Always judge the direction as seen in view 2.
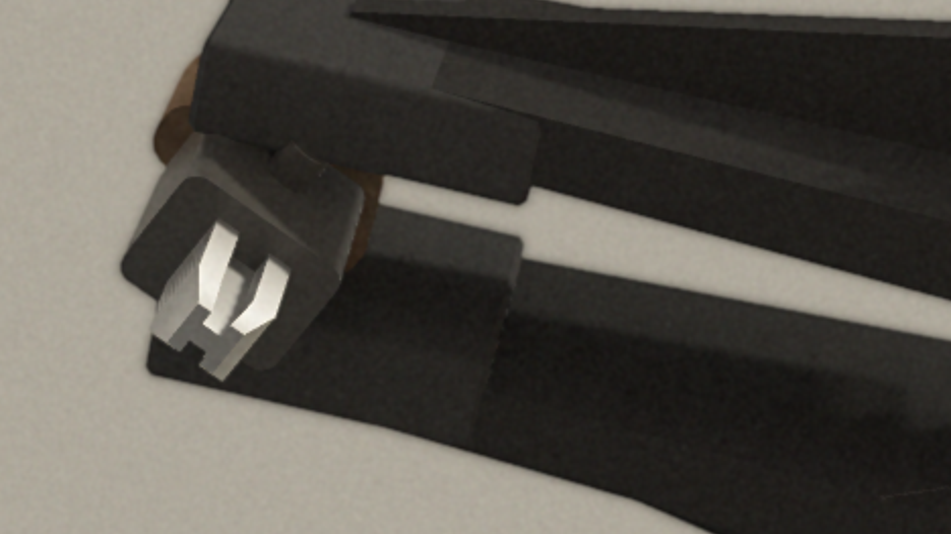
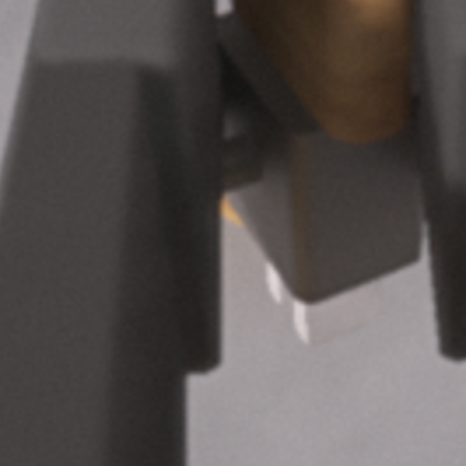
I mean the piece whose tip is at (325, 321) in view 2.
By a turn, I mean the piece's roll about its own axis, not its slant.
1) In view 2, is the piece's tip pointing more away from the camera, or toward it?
Away
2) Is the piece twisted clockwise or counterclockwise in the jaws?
Counterclockwise
